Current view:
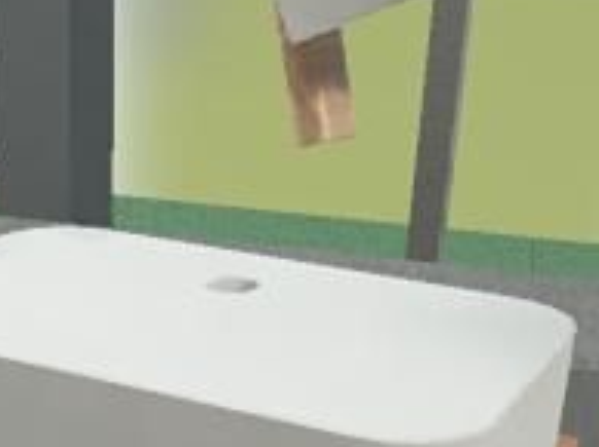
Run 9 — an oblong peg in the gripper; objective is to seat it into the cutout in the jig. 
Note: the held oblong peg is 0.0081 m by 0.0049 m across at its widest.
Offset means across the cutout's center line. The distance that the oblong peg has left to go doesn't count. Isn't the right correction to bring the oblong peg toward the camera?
No
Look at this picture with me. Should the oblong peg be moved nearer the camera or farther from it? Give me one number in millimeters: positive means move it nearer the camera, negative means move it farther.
-5 mm
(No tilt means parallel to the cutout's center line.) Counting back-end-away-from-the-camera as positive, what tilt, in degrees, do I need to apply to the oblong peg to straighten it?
-7 degrees
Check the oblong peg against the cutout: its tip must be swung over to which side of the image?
Left
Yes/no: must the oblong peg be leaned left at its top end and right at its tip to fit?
no
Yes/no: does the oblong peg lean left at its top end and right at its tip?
yes
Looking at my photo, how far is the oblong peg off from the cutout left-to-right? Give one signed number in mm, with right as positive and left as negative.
+10 mm
